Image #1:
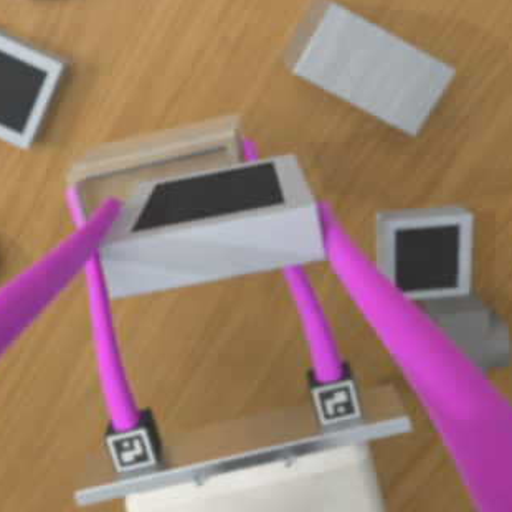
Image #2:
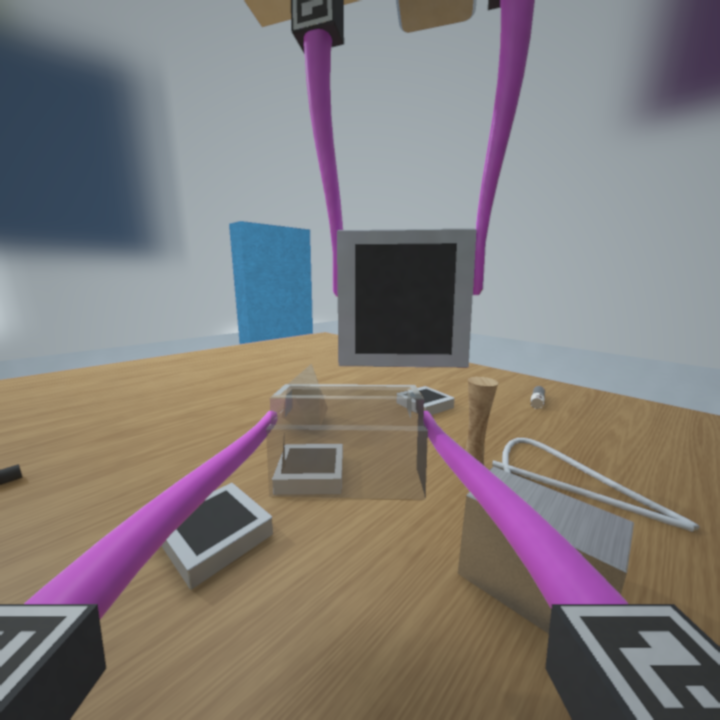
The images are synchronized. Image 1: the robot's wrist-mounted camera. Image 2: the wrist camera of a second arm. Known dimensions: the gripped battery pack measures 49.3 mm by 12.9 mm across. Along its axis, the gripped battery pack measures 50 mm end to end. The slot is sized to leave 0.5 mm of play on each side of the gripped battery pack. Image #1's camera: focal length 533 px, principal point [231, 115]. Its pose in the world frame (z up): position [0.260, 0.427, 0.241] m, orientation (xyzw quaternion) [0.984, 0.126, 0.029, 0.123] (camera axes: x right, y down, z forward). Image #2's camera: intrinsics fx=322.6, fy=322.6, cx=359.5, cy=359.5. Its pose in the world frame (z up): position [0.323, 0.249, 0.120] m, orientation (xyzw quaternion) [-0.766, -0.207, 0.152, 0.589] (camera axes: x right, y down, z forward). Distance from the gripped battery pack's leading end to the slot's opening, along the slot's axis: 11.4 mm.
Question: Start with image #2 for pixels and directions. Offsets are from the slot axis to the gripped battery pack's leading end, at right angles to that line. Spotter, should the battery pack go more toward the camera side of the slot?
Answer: No
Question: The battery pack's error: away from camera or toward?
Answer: Toward the camera.
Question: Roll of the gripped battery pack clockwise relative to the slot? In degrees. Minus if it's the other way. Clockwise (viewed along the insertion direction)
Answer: 2
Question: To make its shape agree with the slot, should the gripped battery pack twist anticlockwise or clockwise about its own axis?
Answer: anticlockwise
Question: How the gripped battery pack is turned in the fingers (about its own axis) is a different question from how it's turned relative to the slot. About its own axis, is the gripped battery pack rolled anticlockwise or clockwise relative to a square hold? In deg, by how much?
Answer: 12 degrees anticlockwise
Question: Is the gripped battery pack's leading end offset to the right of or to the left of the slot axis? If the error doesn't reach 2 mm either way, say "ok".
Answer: right
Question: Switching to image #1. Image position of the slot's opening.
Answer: [156, 187]
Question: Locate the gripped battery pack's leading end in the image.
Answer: [219, 187]
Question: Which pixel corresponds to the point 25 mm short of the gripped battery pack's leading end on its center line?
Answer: [216, 215]
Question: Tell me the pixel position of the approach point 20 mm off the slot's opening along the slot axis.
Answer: [146, 205]
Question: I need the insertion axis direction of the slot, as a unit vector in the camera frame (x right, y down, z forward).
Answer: [0.01, -0.15, 0.99]
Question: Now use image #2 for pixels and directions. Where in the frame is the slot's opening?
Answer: [348, 390]
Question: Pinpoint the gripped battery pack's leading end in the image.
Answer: [401, 364]
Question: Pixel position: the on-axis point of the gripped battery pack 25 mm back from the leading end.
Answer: [402, 300]
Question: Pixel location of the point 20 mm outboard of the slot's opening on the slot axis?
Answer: [348, 342]
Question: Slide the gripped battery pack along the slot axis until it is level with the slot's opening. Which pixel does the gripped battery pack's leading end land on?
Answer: [401, 392]
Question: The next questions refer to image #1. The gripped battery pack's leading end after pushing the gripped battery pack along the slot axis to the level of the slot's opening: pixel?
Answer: [220, 178]
